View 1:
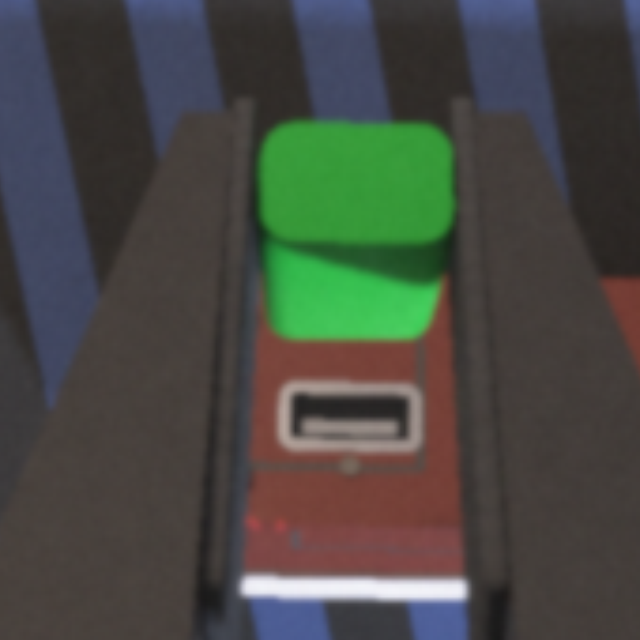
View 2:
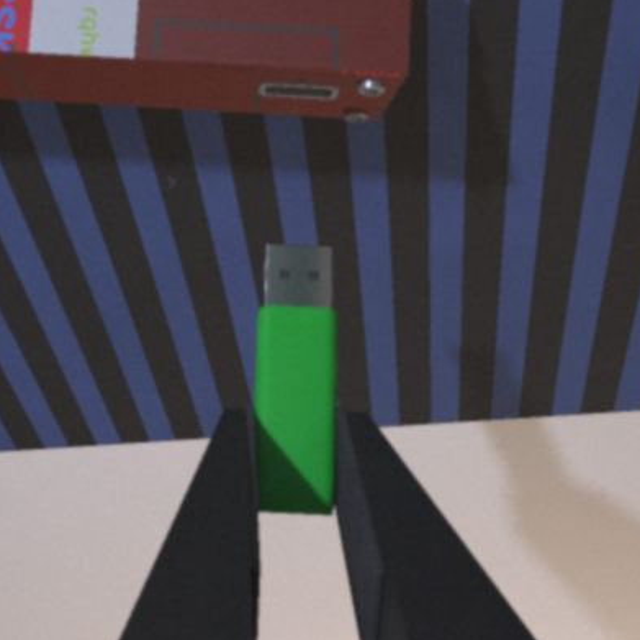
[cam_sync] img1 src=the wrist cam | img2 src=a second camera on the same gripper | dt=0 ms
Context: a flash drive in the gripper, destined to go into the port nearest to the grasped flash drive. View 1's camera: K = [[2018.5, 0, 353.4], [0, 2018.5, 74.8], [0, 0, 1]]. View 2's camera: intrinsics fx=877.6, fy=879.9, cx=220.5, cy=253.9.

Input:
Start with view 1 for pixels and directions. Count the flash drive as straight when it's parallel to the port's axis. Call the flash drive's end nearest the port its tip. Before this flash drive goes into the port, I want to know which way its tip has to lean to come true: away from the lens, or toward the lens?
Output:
Toward the lens
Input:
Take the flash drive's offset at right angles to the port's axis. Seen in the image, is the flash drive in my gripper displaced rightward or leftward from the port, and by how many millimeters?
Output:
Leftward, 1.3 mm
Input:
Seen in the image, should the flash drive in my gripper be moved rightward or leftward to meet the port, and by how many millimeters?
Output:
Rightward, 1.3 mm
